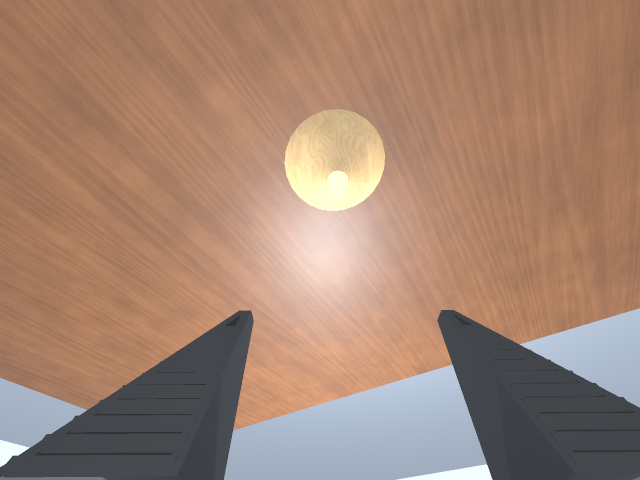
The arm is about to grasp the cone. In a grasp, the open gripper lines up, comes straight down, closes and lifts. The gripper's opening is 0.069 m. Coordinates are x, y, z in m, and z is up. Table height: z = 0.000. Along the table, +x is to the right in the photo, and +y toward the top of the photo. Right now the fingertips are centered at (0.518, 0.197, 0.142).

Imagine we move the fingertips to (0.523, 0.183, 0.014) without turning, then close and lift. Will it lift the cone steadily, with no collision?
No
